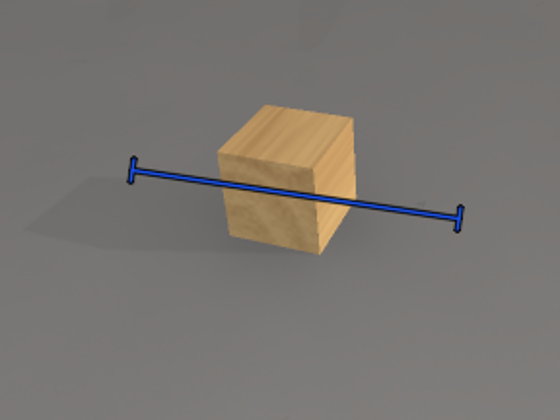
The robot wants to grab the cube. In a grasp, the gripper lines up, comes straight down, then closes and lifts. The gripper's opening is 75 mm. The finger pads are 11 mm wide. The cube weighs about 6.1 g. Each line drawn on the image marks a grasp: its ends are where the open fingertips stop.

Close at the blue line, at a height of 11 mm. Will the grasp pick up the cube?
Yes.
